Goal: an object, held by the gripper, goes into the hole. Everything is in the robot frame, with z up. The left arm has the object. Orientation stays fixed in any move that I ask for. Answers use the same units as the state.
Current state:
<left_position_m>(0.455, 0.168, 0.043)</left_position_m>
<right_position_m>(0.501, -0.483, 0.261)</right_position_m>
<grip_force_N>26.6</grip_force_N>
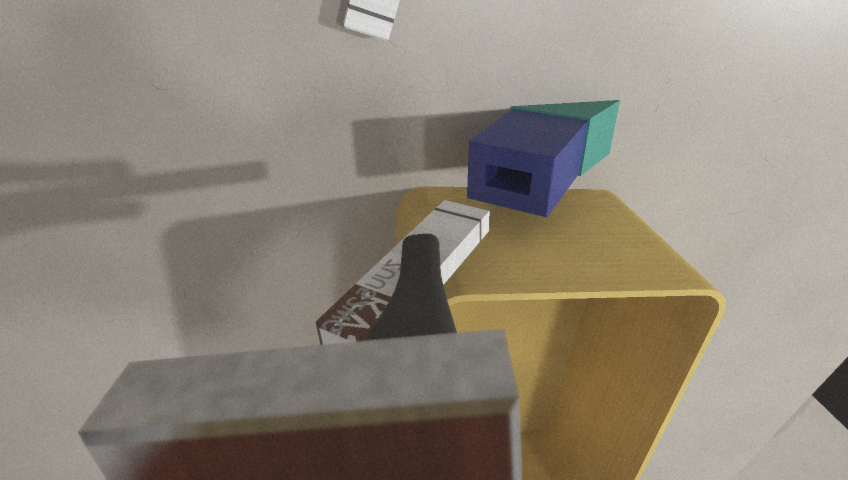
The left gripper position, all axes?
(0.455, 0.168, 0.043)
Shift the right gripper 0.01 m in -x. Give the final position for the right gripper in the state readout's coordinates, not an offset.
(0.491, -0.483, 0.261)
